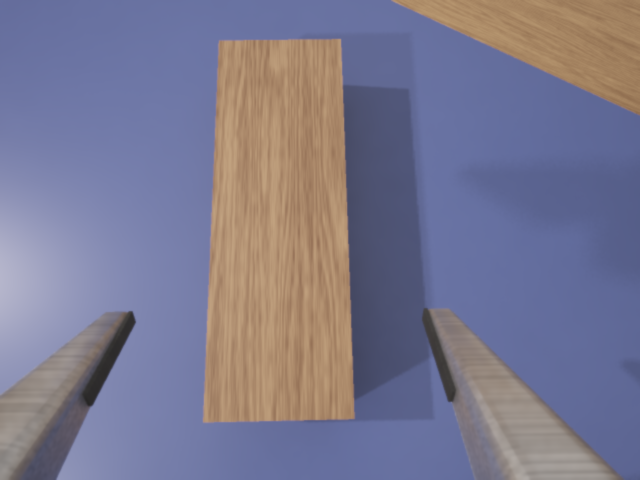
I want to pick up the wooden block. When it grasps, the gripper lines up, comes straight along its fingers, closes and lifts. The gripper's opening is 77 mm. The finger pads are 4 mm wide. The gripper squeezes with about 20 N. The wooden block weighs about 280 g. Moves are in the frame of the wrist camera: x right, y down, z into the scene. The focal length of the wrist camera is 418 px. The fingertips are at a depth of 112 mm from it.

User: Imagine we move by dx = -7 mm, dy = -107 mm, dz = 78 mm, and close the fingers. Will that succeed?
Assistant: No.

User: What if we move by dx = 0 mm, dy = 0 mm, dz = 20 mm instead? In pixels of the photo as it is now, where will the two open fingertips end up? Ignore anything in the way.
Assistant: (162, 304) and (407, 302)

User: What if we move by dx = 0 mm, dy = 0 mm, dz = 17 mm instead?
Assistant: (160, 305) and (408, 303)
